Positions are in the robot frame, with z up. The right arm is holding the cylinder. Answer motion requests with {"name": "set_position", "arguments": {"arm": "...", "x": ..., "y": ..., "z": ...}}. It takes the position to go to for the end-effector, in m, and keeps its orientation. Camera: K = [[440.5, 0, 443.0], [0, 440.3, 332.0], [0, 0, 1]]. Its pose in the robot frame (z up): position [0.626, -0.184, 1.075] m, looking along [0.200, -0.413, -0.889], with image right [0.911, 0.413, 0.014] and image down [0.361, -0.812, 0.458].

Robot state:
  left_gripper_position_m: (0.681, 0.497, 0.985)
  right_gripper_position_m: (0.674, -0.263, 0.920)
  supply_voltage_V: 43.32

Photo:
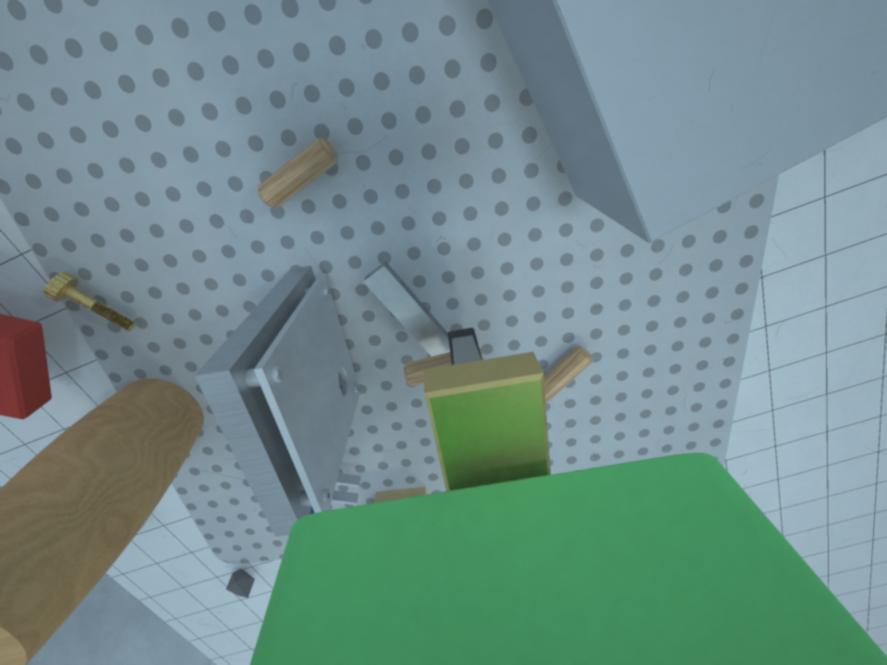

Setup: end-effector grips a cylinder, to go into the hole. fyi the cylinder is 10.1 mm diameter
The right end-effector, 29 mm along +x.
{"name": "set_position", "arguments": {"arm": "right", "x": 0.703, "y": -0.263, "z": 0.920}}
